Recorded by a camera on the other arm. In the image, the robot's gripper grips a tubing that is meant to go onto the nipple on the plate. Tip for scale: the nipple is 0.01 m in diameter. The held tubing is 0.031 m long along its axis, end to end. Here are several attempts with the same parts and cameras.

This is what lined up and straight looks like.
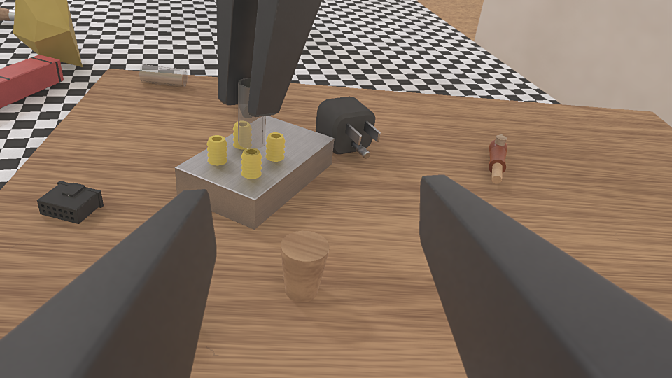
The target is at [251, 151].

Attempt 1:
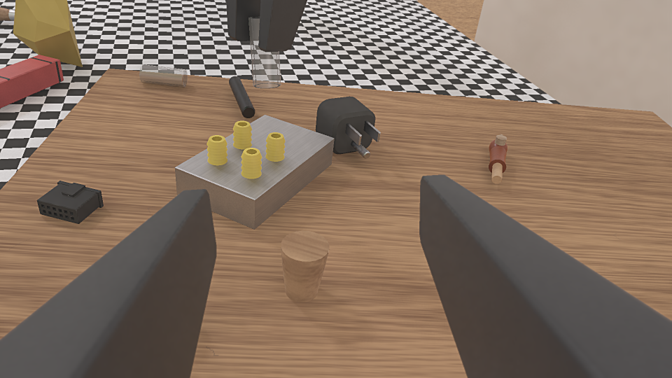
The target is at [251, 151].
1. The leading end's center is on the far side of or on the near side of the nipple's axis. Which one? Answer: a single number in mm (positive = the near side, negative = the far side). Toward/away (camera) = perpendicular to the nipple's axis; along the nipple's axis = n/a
-8
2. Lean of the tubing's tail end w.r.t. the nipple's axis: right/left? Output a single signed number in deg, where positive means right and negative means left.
-5
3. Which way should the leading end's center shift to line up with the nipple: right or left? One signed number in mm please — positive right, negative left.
-7
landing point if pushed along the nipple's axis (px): [265, 143]
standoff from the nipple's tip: 31 mm

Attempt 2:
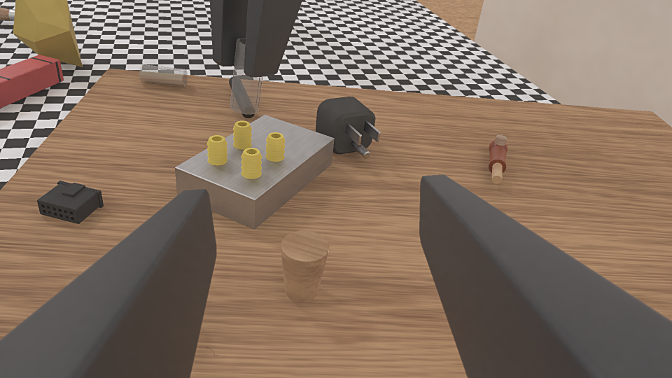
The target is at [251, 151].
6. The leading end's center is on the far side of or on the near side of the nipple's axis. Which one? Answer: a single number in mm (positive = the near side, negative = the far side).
4
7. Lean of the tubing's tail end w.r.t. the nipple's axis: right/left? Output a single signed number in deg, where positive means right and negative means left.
6
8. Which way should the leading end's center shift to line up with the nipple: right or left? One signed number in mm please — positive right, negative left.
4
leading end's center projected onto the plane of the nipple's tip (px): [243, 155]
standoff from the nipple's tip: 24 mm

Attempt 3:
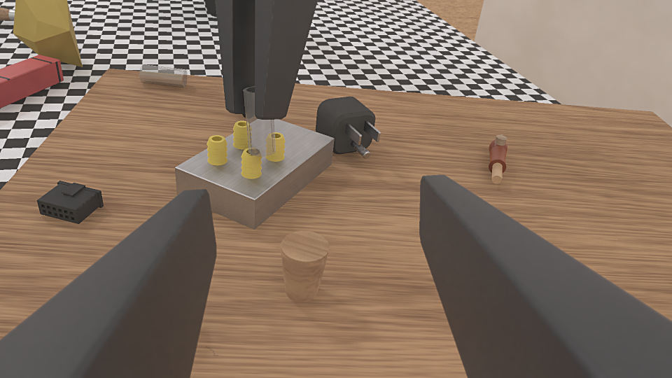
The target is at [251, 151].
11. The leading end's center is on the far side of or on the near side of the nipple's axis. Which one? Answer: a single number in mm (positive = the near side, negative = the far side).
2
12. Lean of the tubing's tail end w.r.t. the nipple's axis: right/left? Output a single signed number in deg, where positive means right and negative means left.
-5
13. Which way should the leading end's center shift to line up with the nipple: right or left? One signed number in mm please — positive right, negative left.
-5
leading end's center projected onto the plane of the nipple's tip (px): [262, 154]
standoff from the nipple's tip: 1 mm

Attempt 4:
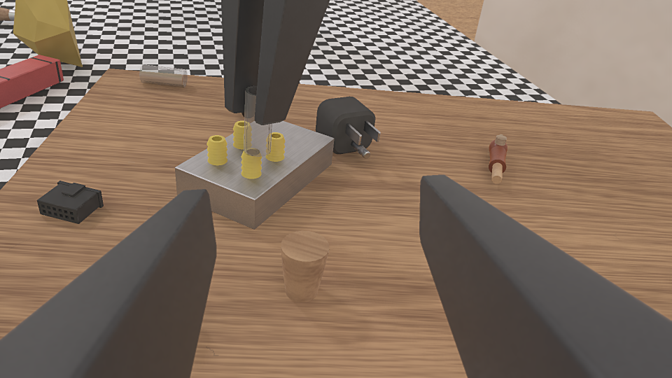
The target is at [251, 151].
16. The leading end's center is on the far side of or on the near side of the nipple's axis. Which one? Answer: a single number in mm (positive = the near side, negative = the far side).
2
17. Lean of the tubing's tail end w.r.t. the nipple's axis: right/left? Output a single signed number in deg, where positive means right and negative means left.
1
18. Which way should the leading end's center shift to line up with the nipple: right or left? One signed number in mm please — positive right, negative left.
-3
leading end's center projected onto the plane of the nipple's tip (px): [257, 153]
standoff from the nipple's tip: 2 mm

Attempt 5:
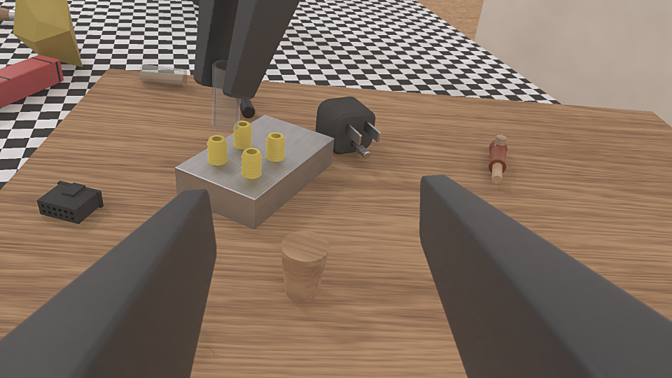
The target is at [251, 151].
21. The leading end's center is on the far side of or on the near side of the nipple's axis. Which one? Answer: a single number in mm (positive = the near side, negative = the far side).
-7
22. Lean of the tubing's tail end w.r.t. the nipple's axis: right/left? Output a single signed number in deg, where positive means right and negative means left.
2
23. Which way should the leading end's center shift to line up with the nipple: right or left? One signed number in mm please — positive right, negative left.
12
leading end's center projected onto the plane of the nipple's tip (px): [225, 144]
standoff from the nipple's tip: 10 mm

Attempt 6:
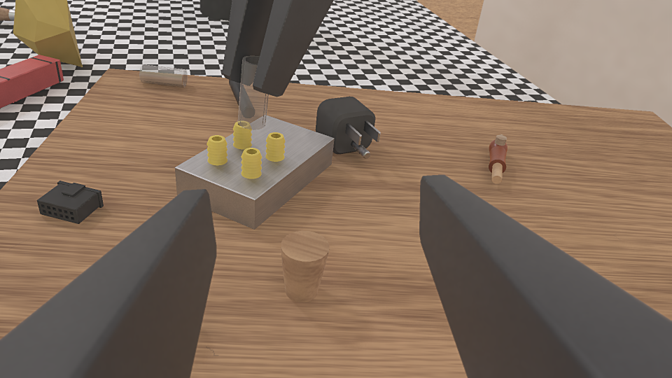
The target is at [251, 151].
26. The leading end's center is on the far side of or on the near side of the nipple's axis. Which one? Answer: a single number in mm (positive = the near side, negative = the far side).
2
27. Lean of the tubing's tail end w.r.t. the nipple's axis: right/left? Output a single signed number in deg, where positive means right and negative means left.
4
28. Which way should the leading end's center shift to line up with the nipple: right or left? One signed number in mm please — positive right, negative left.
0
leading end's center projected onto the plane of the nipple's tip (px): [251, 153]
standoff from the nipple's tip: 16 mm

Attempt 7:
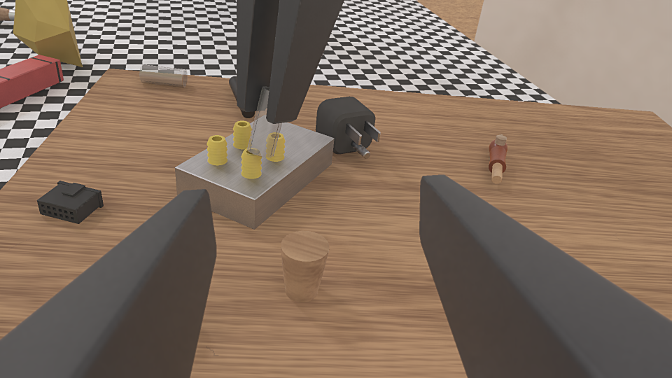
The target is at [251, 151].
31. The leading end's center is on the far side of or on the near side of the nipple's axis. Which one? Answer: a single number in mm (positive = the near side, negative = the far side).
4
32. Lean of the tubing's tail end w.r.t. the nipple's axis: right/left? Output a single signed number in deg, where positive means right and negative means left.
12
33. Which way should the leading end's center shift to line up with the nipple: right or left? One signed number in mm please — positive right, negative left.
-4
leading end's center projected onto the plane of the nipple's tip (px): [260, 156]
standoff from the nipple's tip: 2 mm
